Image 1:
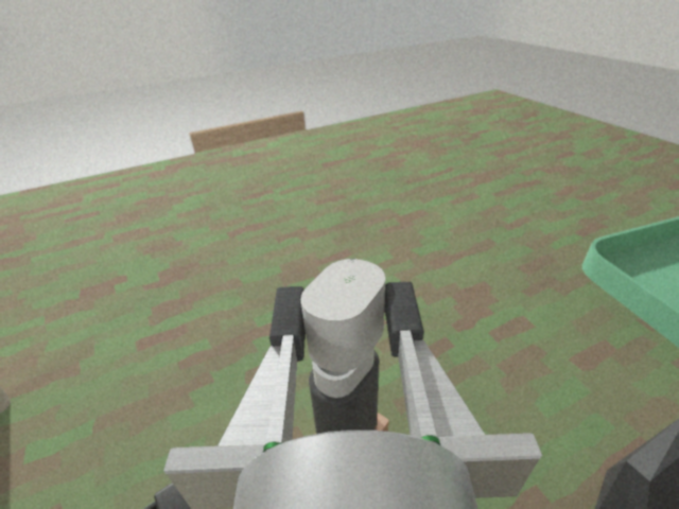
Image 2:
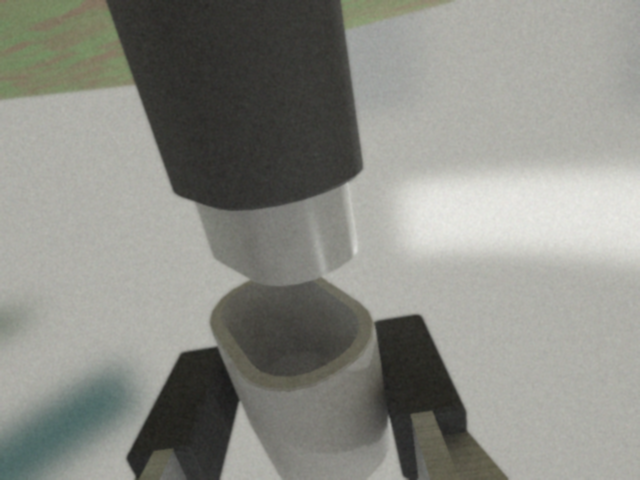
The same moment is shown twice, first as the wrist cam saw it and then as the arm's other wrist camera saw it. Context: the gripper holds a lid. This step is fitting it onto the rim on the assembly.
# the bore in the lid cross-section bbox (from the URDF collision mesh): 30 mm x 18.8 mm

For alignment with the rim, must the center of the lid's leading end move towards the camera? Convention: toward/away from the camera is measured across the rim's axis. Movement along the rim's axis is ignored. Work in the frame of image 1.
No

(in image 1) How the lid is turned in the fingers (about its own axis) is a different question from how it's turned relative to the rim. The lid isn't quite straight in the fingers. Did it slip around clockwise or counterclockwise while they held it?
It slipped around clockwise, 32 degrees.

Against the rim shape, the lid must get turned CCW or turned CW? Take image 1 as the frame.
CW

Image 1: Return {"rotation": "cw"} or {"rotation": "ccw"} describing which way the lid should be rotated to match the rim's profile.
{"rotation": "cw"}

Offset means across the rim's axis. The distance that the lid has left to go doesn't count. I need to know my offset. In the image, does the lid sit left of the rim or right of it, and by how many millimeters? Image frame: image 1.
Right of it, 1.6 mm

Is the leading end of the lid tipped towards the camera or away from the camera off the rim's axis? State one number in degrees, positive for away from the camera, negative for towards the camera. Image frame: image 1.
-3

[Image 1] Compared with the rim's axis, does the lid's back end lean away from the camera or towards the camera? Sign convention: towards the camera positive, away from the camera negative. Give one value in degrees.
-3

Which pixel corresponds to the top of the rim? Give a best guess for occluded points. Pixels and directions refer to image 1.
(343, 351)

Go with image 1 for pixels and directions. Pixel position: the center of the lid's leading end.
(347, 337)

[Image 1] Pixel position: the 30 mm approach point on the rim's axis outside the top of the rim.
(341, 299)

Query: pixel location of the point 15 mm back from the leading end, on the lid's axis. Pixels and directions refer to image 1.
(345, 309)

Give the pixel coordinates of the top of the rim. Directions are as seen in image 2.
(280, 247)

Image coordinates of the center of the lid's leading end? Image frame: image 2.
(284, 315)

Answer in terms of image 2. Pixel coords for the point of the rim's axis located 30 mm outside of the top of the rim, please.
(313, 379)

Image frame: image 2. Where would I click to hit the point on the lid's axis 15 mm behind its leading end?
(302, 376)

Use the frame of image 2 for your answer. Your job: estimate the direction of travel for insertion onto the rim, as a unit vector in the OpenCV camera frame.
[-0.18, -0.90, -0.39]

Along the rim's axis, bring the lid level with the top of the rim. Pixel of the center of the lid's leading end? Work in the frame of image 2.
(269, 255)

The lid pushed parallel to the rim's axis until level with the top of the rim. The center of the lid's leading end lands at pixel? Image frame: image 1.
(347, 356)
